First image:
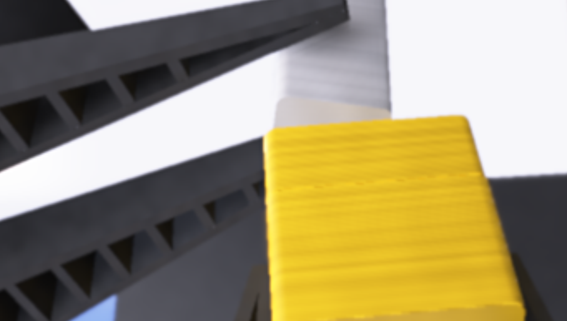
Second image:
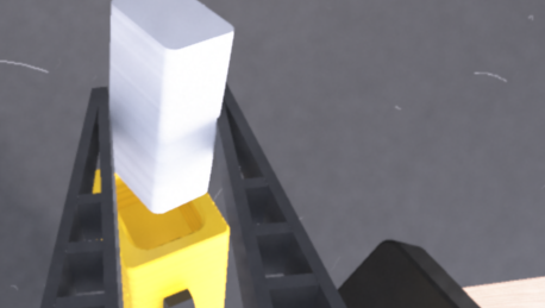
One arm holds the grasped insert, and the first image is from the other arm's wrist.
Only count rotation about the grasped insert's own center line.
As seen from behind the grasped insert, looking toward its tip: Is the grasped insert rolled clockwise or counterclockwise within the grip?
counterclockwise

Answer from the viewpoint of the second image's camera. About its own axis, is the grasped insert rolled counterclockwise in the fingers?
yes

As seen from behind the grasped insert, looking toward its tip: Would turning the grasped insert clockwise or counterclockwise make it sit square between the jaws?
clockwise
